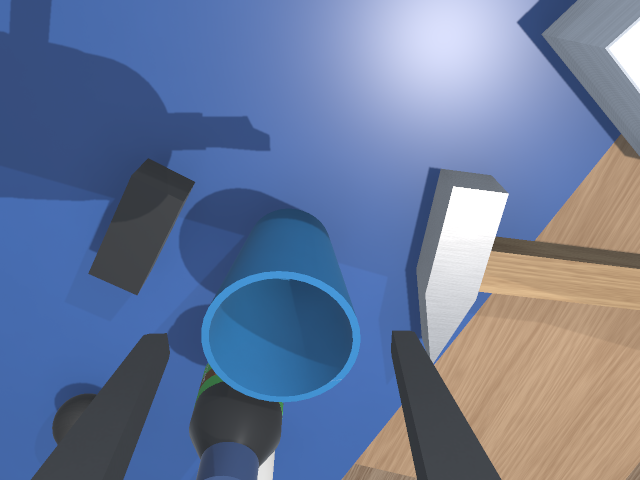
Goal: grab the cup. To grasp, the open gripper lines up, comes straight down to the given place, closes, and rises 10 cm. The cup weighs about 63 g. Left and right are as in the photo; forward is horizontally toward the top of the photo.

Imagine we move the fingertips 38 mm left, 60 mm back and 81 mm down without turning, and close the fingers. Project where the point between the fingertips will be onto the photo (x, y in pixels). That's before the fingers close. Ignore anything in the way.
(212, 342)

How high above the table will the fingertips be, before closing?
95 mm

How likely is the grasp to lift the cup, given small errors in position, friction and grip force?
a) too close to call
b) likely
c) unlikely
a
